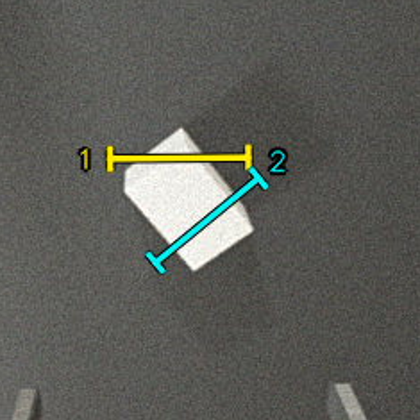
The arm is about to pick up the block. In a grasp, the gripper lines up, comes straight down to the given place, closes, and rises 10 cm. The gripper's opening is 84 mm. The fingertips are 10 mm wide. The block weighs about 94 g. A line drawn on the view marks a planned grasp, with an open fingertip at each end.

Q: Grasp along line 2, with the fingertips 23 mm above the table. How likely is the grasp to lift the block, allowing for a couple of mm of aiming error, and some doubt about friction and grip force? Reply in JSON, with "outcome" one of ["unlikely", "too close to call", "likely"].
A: {"outcome": "likely"}
